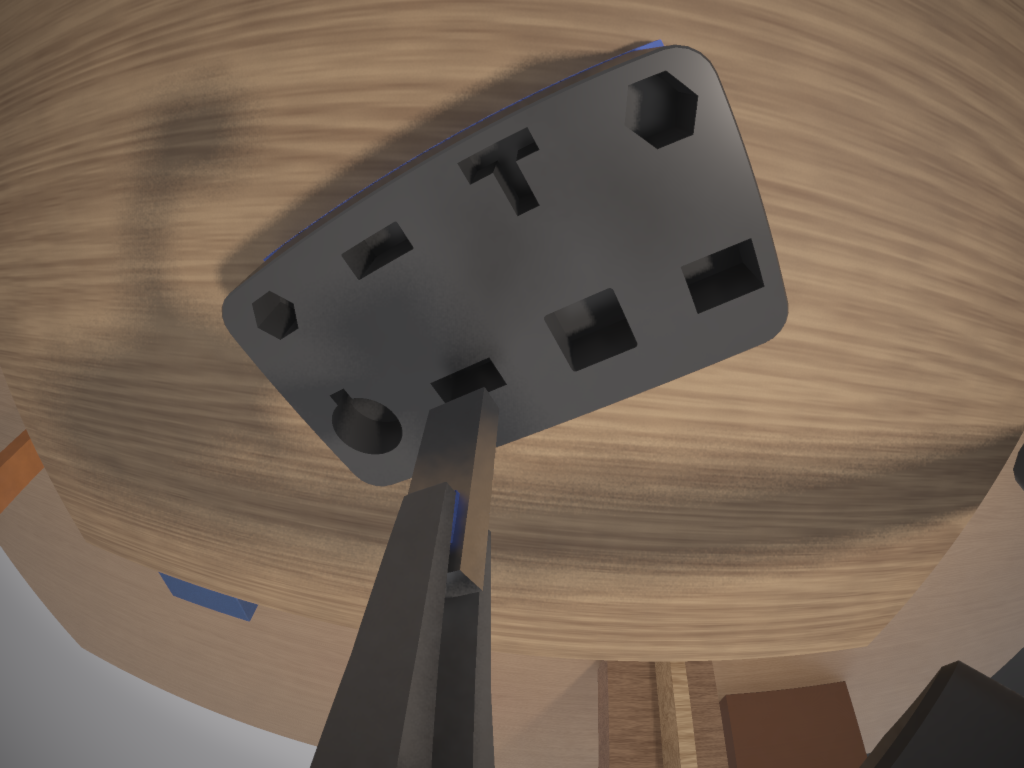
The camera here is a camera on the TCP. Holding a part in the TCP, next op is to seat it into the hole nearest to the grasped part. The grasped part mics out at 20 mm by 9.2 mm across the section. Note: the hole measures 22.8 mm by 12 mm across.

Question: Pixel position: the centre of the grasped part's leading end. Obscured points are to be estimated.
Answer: (463, 409)
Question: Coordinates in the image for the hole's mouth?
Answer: (468, 383)
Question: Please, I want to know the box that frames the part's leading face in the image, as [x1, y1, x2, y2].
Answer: [429, 386, 499, 429]
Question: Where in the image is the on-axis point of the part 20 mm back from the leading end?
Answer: (456, 453)
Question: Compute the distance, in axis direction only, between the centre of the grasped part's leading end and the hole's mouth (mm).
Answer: 13.1
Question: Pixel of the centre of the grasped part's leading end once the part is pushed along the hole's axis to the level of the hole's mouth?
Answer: (468, 384)
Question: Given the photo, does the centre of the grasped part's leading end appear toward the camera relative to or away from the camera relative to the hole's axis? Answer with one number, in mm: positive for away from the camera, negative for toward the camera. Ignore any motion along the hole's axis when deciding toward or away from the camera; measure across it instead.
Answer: 0.2
